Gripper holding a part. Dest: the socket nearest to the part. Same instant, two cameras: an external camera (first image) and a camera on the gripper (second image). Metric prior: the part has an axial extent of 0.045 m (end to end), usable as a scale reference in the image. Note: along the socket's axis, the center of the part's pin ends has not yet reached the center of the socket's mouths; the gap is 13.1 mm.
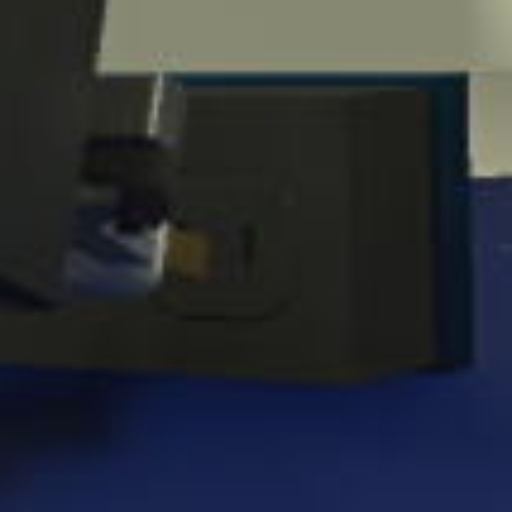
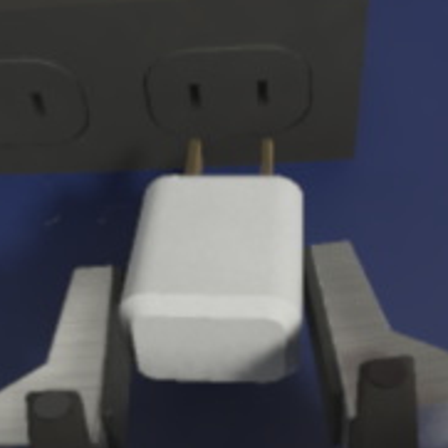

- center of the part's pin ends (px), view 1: (173, 256)
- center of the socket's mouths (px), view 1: (216, 244)
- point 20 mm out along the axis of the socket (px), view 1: (147, 256)
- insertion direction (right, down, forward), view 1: [0.61, -0.09, 0.79]
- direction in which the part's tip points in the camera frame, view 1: [0.66, 0.16, 0.73]
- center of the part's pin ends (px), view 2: (232, 151)
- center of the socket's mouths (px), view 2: (228, 94)
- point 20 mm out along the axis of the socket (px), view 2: (231, 180)
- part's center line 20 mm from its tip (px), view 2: (224, 227)
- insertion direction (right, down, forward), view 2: [0.03, -0.71, 0.71]
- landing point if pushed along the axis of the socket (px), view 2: (230, 97)
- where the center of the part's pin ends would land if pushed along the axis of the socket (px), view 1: (217, 248)
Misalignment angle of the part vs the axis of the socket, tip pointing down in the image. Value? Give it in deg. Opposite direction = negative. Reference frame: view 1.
15
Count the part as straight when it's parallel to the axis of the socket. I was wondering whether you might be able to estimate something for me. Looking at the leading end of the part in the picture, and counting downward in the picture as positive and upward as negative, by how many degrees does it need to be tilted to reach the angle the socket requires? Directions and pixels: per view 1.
-15°
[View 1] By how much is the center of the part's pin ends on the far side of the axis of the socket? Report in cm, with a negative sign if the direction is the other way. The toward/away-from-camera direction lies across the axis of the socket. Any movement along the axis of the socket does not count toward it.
-0.01
